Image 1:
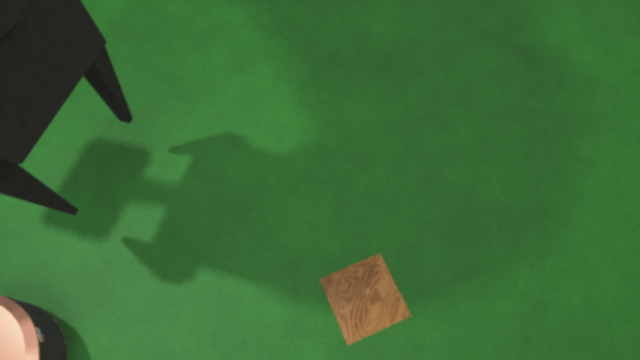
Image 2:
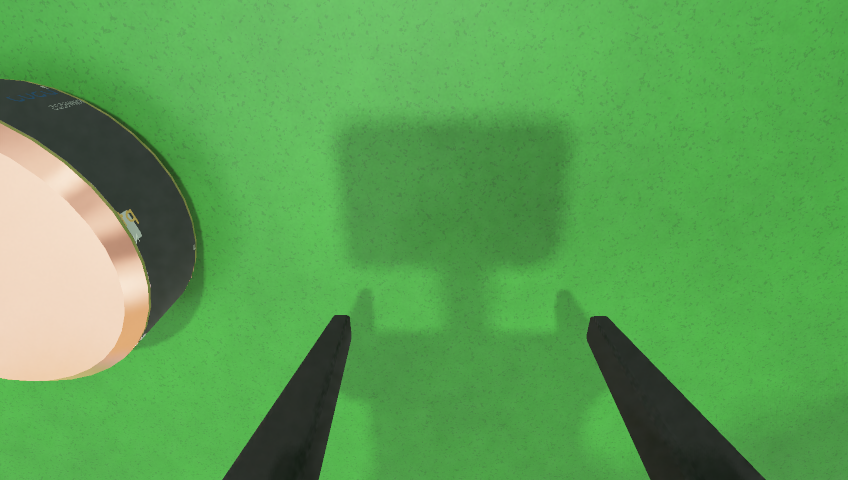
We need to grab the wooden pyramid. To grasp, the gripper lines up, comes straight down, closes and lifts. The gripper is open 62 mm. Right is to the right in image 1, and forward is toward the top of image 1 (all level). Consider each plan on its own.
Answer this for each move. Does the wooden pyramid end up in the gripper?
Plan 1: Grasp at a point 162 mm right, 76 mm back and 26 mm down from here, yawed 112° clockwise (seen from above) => No
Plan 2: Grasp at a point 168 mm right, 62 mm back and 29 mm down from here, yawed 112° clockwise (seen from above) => No
